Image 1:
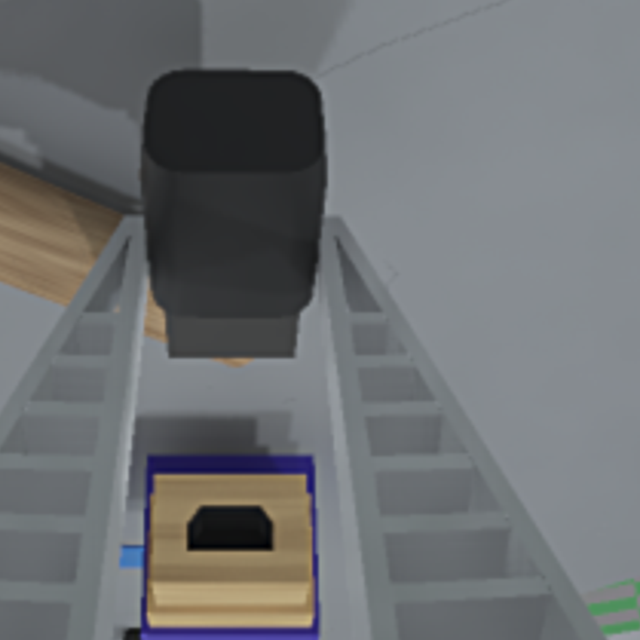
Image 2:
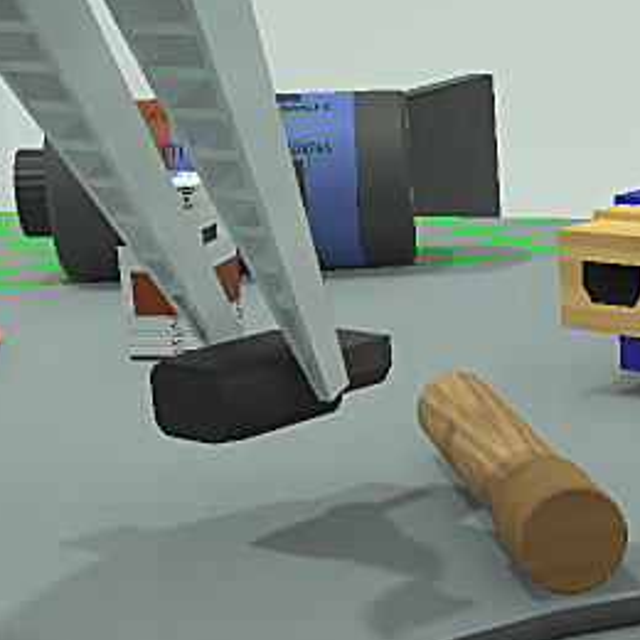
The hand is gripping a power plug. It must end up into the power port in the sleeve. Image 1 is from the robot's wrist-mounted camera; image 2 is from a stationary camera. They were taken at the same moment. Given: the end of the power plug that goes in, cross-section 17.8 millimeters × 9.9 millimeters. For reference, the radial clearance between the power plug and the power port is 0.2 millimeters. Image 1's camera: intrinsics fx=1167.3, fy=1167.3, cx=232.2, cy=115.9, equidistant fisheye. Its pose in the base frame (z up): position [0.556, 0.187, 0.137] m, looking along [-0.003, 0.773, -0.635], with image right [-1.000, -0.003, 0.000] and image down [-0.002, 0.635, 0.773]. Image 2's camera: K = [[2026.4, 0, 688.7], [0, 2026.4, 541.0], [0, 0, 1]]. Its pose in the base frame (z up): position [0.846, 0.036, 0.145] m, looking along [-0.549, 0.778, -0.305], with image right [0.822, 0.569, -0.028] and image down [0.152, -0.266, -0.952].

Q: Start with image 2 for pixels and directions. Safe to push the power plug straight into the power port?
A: Yes. It's lined up and straight, so guide it straight in.
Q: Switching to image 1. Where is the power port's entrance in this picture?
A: (230, 528)
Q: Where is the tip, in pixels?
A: (231, 327)
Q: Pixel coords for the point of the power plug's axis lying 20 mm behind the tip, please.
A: (232, 252)
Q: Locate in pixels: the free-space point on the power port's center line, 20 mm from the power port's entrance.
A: (230, 494)
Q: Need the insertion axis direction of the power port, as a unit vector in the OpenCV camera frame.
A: [0.00, 0.63, 0.77]
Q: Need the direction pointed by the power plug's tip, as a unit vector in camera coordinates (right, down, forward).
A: [-0.01, 0.64, 0.77]
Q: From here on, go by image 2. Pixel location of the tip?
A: (360, 354)
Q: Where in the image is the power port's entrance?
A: (612, 284)
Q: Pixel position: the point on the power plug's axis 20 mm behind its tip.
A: (290, 374)
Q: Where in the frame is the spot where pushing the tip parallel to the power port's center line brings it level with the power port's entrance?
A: (612, 284)
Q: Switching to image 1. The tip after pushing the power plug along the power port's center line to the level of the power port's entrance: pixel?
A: (230, 528)
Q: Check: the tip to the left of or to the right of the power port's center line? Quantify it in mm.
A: 0 mm
